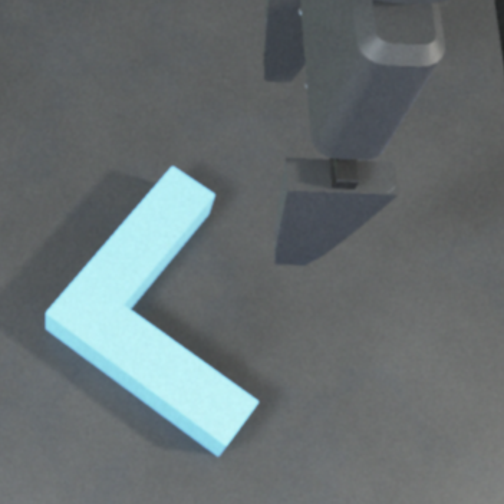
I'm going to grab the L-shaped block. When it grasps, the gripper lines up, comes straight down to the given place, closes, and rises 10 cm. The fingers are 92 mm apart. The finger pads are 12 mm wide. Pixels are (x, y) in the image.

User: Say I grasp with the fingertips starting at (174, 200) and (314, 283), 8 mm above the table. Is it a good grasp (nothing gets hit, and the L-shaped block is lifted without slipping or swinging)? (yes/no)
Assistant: no
